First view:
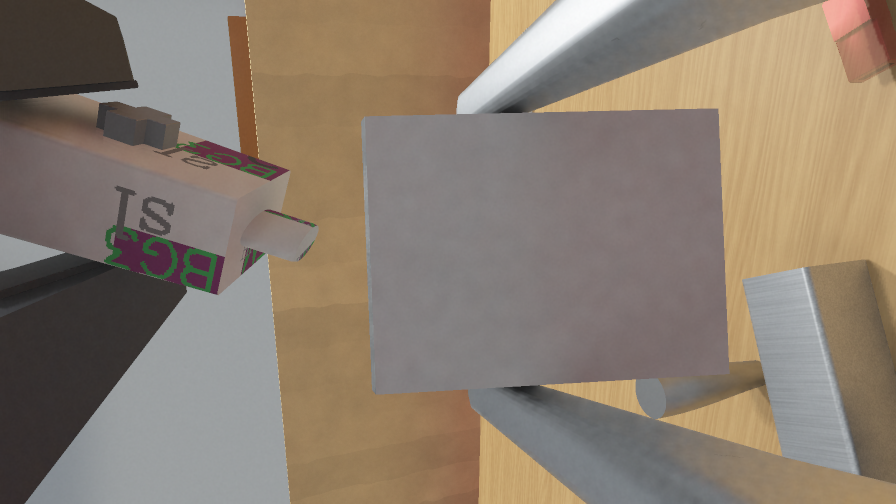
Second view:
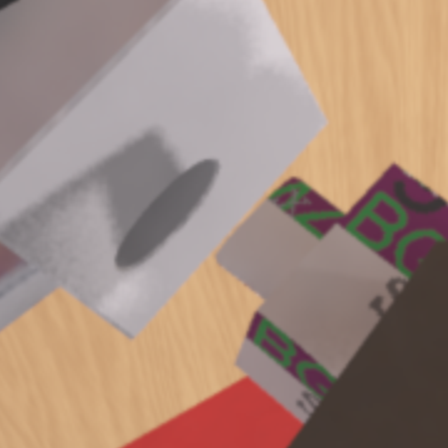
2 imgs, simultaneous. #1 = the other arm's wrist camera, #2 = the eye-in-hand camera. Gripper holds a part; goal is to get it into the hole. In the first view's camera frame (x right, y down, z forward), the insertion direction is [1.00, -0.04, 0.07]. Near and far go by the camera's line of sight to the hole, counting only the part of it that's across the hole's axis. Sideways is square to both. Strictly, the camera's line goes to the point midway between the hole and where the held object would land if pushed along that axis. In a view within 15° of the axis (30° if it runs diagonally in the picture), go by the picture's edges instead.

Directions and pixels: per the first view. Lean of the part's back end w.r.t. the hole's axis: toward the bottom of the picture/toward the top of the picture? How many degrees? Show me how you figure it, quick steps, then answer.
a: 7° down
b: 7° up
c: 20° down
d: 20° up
Tip at (307, 243)
30 mm back along its center line: (105, 177)
If it were straight, that would be at (92, 251)
The difference has a component of 73.3 px toward the top of the picture
At about 7.05 px/mm, that's 73.3 / 7.05 = 10.4 mm
Its back end leans asin(10.4 / 30) = 20° that way, so its tip points toward the bottom of the picture
Final answer: d
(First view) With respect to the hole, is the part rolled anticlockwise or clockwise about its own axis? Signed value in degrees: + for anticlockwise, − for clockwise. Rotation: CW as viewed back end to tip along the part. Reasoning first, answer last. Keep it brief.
Across its tip, its midline runs from (303, 256) to (310, 229)
Matched to the hole, that would run from (302, 256) to (312, 229)
So it's rolled about 19° clockwise
Final answer: -19
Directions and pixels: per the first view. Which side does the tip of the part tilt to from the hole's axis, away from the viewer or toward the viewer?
toward
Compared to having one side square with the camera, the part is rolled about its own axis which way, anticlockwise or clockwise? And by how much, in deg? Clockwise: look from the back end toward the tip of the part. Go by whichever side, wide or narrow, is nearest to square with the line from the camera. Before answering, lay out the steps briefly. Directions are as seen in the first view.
Across its tip, its midline runs from (303, 256) to (310, 229)
Square to the camera, that would run from (302, 256) to (312, 229)
So it's rolled about 21° clockwise
Final answer: clockwise, 21°
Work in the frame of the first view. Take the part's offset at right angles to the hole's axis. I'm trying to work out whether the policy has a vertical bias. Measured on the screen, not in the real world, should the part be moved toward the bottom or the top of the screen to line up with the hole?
Top
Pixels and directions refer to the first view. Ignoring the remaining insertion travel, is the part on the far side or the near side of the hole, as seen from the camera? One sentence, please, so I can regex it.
It is on the far side.
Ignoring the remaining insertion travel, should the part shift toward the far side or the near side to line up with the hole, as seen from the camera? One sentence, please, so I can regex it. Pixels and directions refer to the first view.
It should shift toward the near side.
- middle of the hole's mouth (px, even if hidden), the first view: (370, 220)
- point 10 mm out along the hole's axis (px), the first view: (297, 222)
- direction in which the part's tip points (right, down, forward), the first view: [0.95, 0.31, 0.06]
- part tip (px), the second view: (255, 215)
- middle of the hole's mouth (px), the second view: (168, 214)
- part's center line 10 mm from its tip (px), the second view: (334, 277)
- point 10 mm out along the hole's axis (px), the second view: (235, 265)
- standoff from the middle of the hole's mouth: 9.6 mm
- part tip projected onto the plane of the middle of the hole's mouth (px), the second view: (189, 168)
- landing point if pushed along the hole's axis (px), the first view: (373, 240)
